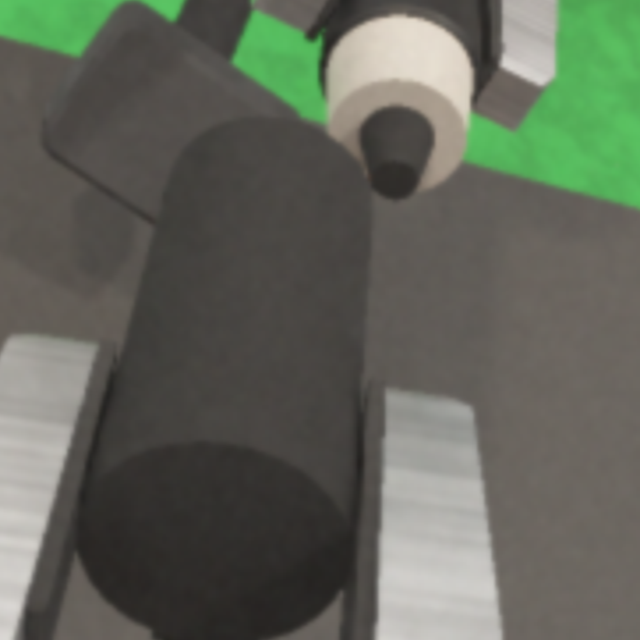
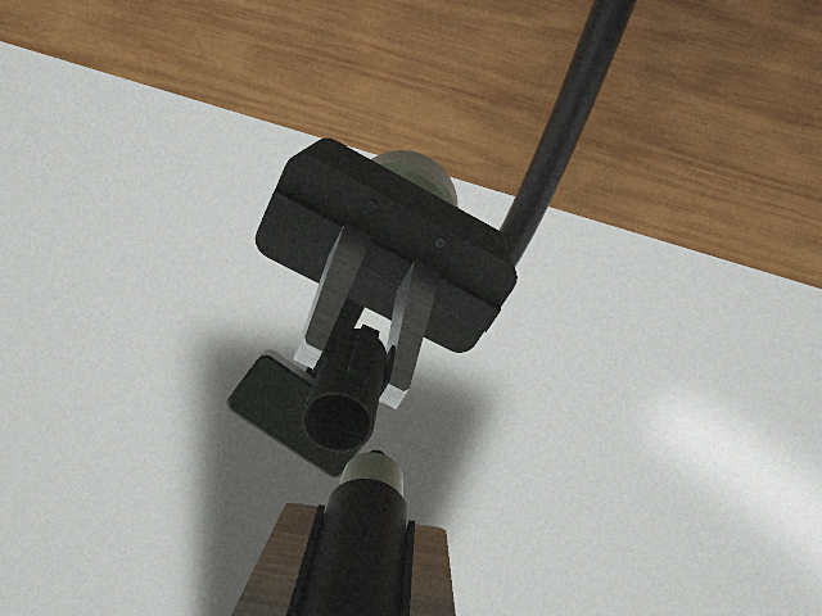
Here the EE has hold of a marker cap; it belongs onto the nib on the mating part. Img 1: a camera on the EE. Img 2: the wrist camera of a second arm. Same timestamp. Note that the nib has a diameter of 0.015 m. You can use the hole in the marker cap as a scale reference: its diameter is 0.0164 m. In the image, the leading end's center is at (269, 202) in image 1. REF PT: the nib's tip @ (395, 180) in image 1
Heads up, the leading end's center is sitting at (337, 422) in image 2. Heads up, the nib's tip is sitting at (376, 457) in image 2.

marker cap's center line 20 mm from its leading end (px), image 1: (241, 372)
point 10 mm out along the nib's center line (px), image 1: (391, 254)
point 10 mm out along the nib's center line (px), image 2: (381, 431)
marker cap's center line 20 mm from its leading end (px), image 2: (349, 381)
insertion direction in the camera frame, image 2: [-0.06, 0.41, -0.91]
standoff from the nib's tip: 7.6 mm
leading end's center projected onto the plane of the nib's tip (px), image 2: (331, 442)
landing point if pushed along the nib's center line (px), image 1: (278, 148)
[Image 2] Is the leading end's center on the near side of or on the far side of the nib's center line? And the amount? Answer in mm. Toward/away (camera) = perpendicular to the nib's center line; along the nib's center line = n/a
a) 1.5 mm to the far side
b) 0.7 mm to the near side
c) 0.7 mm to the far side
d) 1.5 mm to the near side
d
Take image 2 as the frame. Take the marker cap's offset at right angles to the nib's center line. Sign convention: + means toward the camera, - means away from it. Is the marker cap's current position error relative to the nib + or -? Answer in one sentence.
The error is +.
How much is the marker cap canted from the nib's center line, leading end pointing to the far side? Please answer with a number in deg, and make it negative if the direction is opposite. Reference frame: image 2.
-1
